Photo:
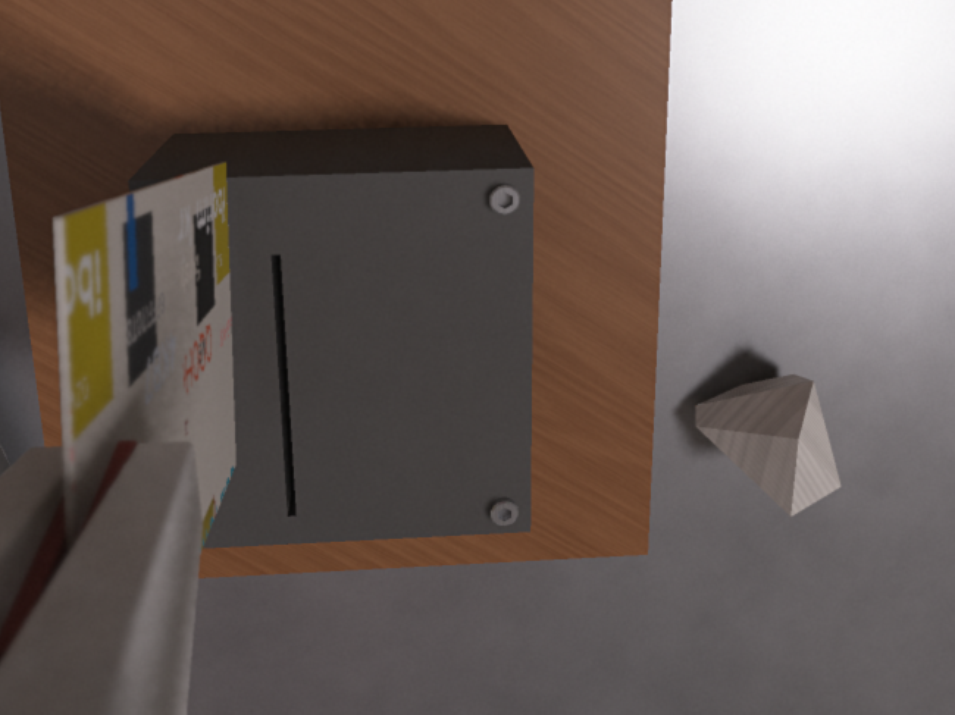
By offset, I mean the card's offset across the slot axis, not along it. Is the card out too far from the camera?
No
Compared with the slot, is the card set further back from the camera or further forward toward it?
Further forward
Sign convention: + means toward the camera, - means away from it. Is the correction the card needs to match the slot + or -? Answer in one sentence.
The correction is -.
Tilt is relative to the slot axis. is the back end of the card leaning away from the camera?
no
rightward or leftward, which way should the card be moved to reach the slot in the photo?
rightward
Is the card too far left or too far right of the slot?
left
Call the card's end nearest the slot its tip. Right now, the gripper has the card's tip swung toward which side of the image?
Right
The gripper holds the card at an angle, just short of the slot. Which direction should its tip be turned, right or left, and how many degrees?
Left, 3.0 degrees
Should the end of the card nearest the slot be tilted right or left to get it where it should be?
left
